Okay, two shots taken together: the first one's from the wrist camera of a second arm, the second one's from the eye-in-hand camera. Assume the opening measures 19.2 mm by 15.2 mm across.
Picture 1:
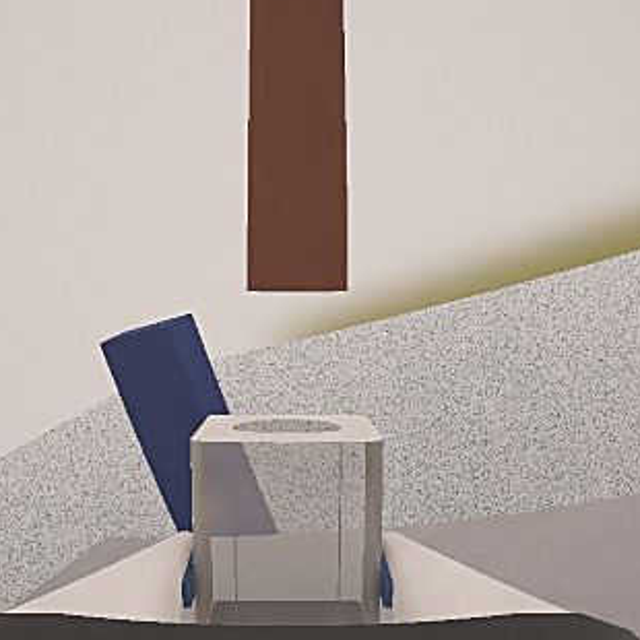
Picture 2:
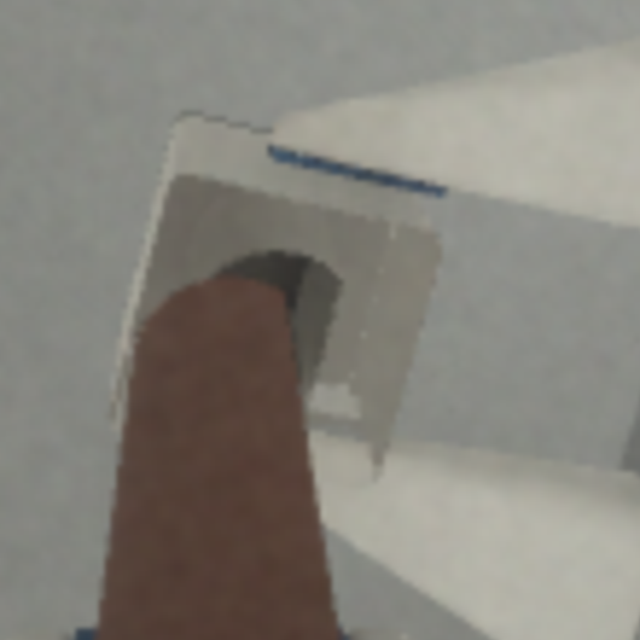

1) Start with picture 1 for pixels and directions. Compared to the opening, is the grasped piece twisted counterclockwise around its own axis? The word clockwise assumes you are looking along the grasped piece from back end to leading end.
Yes

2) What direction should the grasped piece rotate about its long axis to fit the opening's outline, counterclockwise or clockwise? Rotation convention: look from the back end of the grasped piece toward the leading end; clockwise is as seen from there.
Clockwise

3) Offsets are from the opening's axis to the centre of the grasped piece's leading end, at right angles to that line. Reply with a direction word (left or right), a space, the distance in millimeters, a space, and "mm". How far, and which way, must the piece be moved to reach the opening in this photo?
left 1.8 mm

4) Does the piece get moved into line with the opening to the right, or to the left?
left

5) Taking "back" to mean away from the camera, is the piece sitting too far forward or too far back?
too far back

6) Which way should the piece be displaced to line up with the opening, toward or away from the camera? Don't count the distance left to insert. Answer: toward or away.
toward
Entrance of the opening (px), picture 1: (287, 427)
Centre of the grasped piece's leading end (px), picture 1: (297, 290)
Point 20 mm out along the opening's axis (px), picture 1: (287, 314)
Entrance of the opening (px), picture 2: (275, 335)
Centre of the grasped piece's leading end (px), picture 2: (228, 370)
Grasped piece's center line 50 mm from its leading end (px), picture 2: (236, 561)
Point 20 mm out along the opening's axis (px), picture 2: (282, 388)
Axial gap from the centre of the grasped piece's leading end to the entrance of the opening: 24.5 mm
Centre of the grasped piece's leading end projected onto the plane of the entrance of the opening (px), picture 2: (225, 306)
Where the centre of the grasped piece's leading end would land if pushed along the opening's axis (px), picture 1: (297, 422)

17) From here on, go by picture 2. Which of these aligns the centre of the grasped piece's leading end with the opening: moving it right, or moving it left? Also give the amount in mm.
Right, 5.0 mm
